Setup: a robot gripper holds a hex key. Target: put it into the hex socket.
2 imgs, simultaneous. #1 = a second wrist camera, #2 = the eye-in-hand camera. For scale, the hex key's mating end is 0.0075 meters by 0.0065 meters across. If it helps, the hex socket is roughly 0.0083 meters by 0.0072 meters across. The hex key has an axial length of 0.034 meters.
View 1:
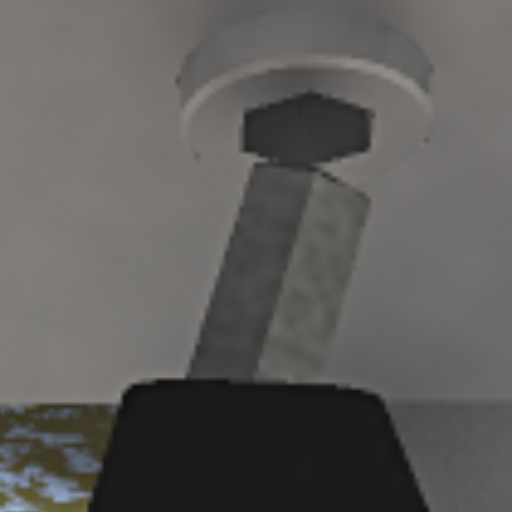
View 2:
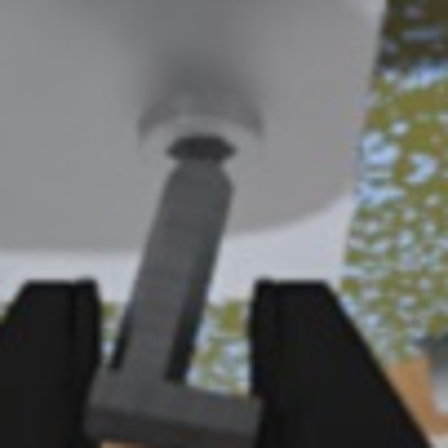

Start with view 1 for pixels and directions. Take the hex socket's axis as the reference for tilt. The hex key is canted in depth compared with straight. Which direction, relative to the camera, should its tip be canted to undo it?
Away from the camera
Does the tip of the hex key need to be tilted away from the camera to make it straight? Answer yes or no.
yes
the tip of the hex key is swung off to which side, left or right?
right
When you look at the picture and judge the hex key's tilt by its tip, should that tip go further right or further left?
The tip should go further left.
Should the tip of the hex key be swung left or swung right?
It should be swung left.
